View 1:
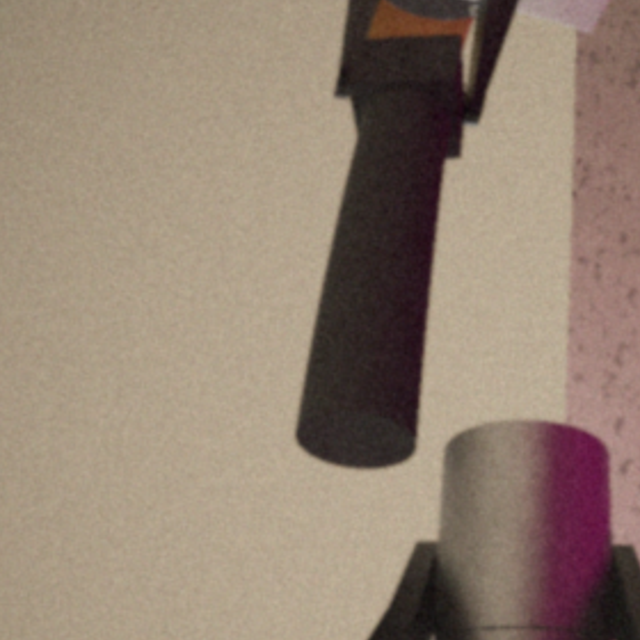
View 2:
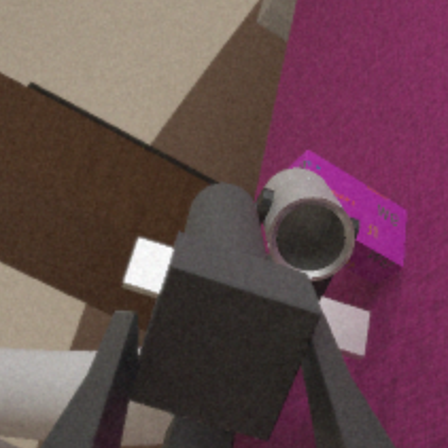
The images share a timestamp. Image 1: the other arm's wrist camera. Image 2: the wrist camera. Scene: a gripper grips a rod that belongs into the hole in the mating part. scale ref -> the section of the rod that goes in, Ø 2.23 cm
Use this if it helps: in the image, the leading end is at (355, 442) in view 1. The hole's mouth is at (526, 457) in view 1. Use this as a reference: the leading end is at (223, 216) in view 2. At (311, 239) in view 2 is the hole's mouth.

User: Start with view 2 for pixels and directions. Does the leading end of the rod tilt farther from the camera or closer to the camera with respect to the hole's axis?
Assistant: farther

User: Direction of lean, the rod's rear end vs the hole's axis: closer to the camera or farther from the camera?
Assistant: closer

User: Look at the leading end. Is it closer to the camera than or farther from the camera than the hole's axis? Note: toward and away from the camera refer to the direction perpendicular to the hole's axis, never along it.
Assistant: closer

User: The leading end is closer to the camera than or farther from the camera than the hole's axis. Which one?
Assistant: closer
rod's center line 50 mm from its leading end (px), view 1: (384, 237)
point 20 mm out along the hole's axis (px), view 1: (528, 361)
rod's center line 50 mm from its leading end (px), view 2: (222, 257)
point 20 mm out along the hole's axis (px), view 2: (319, 258)
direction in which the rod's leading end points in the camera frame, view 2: [-0.03, -0.28, 0.96]
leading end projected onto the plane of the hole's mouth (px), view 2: (223, 215)
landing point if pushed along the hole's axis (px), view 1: (354, 451)

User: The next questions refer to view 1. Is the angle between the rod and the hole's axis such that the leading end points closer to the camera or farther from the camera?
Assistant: closer

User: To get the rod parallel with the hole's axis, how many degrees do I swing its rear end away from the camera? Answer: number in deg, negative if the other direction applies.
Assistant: -2
